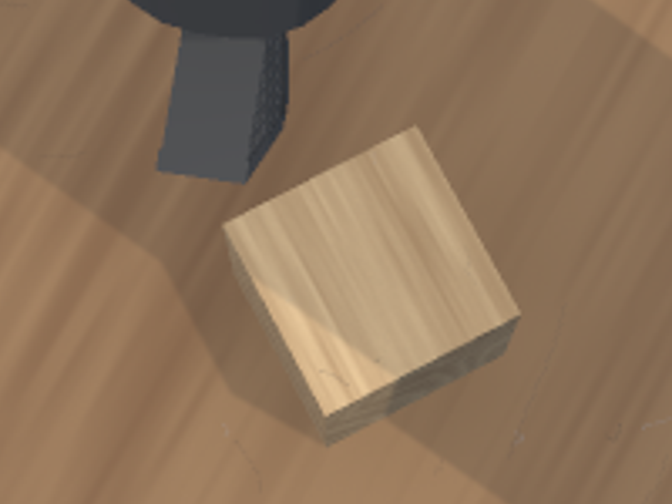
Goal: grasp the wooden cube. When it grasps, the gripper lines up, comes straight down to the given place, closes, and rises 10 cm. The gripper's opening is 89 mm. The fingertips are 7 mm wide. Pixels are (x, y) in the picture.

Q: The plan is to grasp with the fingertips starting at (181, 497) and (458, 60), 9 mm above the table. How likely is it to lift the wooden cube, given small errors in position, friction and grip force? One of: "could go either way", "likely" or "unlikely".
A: could go either way
